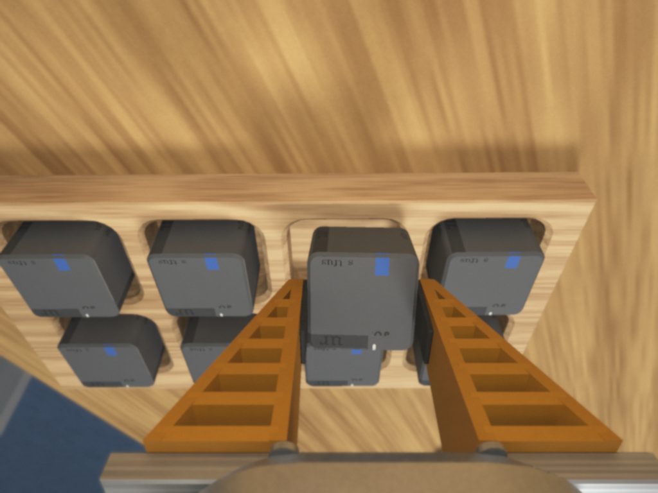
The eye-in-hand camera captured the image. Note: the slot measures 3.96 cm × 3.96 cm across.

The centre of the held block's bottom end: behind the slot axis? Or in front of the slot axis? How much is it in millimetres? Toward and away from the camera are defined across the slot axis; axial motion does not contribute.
4.9 mm in front
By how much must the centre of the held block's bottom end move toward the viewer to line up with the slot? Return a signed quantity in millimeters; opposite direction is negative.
-4.9
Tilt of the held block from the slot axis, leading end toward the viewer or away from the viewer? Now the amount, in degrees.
22° away
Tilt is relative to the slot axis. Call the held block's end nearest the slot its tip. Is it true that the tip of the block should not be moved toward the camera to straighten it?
No
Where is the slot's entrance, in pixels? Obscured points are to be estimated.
[344, 265]
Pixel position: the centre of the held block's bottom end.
[359, 270]
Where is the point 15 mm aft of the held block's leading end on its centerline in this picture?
[360, 290]
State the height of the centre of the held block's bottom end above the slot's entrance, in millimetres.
7.7
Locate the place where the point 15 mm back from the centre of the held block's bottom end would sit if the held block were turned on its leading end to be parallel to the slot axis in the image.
[361, 304]
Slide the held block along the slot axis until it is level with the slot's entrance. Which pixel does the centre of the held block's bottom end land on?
[358, 254]
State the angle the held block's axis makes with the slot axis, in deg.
22
